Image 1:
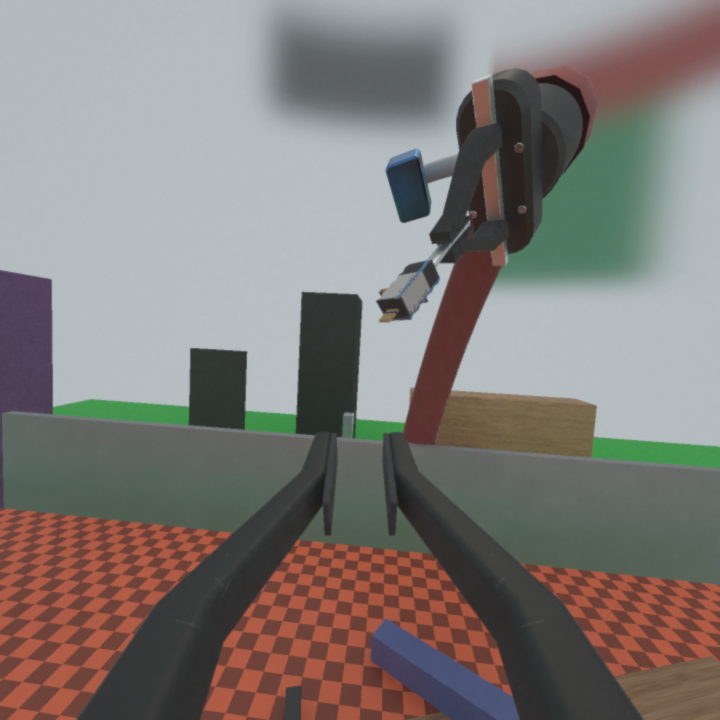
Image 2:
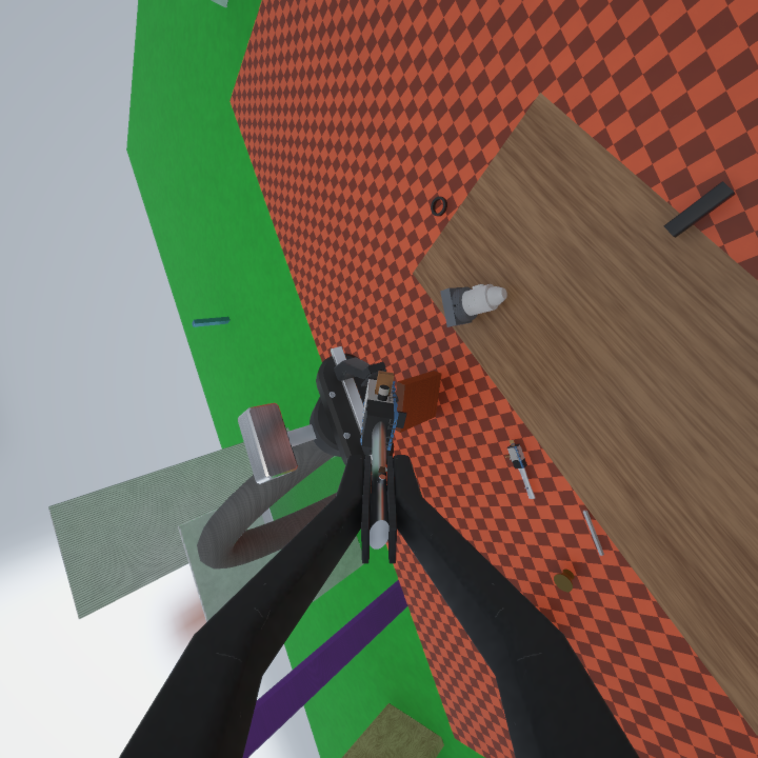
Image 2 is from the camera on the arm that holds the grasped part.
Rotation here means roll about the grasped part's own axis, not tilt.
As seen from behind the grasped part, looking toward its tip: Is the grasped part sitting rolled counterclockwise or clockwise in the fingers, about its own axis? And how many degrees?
clockwise, 10 deg
